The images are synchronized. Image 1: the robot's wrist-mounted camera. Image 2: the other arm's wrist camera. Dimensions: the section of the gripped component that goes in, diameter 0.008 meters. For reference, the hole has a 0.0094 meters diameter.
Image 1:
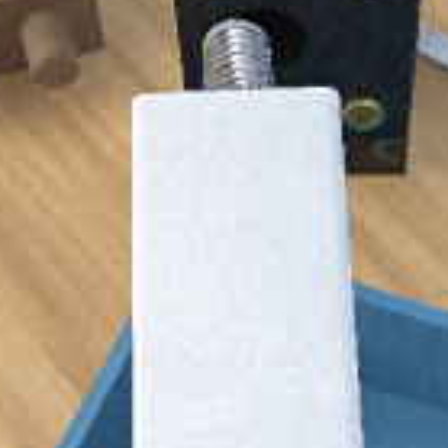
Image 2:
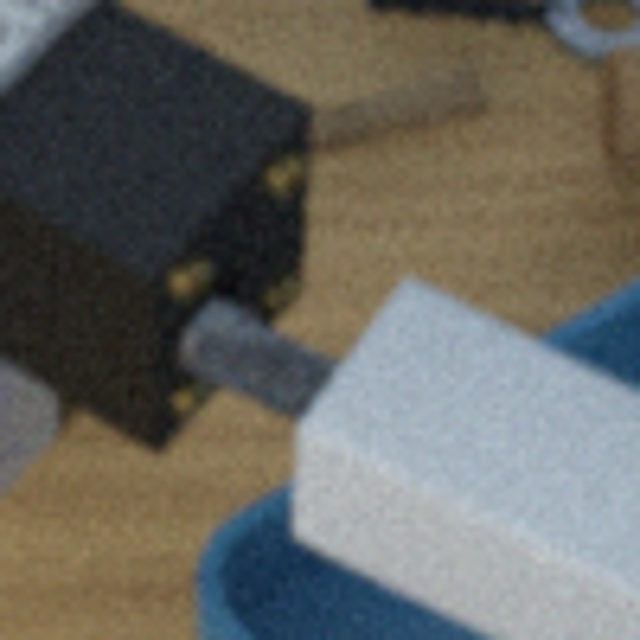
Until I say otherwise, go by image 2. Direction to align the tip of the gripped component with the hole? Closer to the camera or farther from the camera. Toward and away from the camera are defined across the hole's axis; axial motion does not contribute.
Farther
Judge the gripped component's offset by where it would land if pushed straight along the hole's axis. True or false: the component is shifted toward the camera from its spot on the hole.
True
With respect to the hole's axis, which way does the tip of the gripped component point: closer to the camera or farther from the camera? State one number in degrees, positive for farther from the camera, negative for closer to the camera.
-2
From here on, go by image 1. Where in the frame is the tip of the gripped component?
[236, 45]
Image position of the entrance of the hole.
[267, 39]
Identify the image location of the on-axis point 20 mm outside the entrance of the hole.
[262, 173]
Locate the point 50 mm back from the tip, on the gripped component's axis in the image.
[249, 414]
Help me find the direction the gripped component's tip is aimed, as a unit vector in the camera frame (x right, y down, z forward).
[-0.05, -0.90, 0.43]
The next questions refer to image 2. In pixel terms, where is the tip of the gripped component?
[201, 333]
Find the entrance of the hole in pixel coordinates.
[215, 306]
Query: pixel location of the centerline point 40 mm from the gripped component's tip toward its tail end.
[548, 508]
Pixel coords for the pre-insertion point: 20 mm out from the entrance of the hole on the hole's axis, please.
[376, 399]
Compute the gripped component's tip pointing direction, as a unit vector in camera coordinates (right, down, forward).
[-0.86, -0.41, 0.31]
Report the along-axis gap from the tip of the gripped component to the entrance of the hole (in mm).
1 mm
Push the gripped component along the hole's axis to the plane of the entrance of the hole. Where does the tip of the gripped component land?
[194, 328]
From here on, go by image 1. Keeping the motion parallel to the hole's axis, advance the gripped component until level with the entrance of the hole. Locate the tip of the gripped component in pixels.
[236, 39]
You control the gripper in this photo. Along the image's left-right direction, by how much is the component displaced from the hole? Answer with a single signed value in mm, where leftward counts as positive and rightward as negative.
+4 mm
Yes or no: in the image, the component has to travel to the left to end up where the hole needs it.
No
